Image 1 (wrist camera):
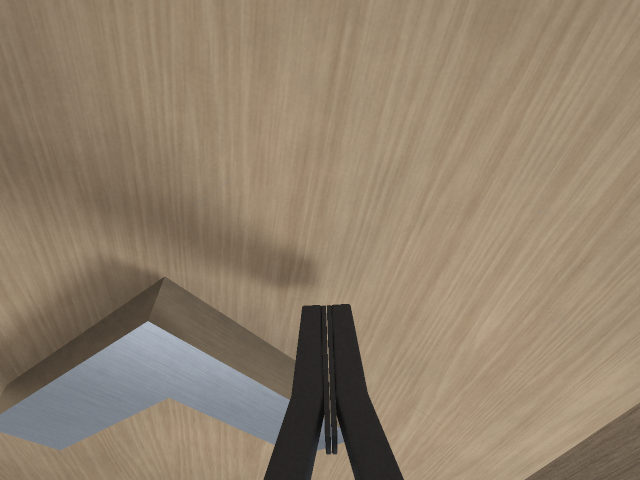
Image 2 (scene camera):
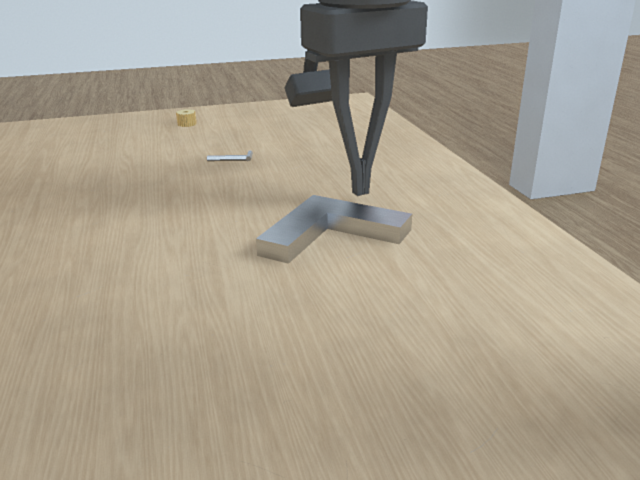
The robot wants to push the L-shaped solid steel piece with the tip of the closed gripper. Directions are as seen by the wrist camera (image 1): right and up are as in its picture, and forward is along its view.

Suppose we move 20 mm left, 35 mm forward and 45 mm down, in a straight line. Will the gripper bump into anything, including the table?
Yes.

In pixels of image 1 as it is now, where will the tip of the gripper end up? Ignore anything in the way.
(271, 421)
